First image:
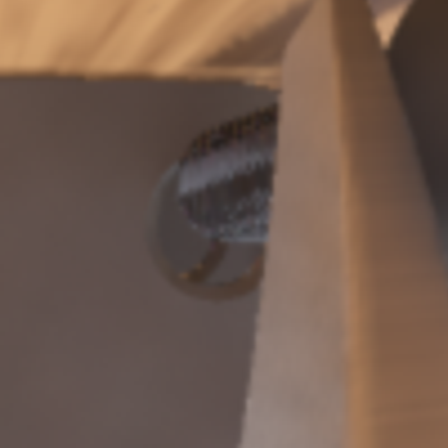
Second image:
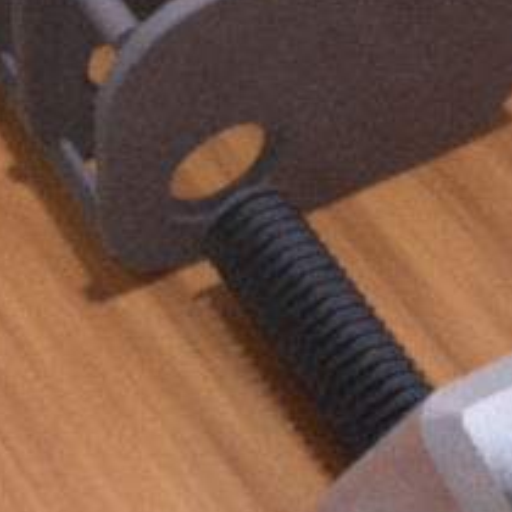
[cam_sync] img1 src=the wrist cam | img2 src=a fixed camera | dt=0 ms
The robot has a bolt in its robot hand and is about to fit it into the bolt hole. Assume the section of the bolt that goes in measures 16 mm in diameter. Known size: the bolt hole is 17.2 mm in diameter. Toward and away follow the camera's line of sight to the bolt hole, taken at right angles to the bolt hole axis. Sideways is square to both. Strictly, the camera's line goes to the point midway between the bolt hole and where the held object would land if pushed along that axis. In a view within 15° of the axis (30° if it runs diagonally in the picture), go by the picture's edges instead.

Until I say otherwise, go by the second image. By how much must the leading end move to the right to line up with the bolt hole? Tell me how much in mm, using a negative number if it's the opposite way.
2.1
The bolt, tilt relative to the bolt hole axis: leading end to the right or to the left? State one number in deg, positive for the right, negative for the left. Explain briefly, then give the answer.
Leading end at (241, 218)
30 mm back along its center line: (347, 364)
If it were straight, that would be at (347, 364)
The difference has a component of 0.2 px to the left
At about 6.99 px/mm, that's 0.2 / 6.99 = 0.0 mm
Its back end leans asin(0.0 / 30) = 0° that way
Answer: 0
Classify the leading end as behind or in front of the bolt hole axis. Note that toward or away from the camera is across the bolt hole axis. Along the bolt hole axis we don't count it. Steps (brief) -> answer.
The second image: leading end at (241, 218), bolt hole at (225, 173)
The first image: leading end at (229, 183), bolt hole at (218, 225)
Let g be the gap along the axis, d the offset away from the second image's camera, and s the offset to the right in the second image
s ≈ -2.1 mm
In the second image it looks 7.1 mm out along the axis: 0.86 g + 0.52 d = 7.1
In the first image it looks -5.5 mm across the axis (down is positive): -0.93 d + 0.36 s = -5.5
Solving: g = 5.2 mm, d = 5.1 mm
Answer: behind
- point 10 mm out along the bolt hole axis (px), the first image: (241, 224)
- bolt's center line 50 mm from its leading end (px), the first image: (400, 151)
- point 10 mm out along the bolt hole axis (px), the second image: (259, 219)
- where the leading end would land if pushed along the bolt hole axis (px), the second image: (224, 195)
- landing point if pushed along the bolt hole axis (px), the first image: (218, 185)
